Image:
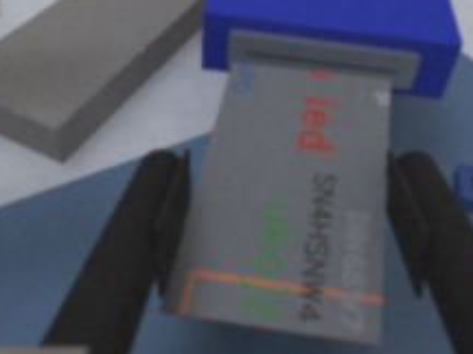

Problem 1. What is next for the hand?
Swing the grasped card's rear end 6° right and 7° toward the camera, pivoting on its tip. Roll it 6° clockwise, as seen from its rear end. Shift the grasped card 4 mm right and 5 mm away from the camera. Then slide it straight in.
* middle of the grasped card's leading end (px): (310, 71)
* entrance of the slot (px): (322, 63)
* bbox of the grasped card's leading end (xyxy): [236, 62, 386, 80]
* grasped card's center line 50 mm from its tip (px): (289, 199)
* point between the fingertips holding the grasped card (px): (288, 177)
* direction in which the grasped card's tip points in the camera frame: [0.15, -0.73, 0.66]
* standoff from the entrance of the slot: 10 mm
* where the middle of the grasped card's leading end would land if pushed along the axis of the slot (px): (311, 52)
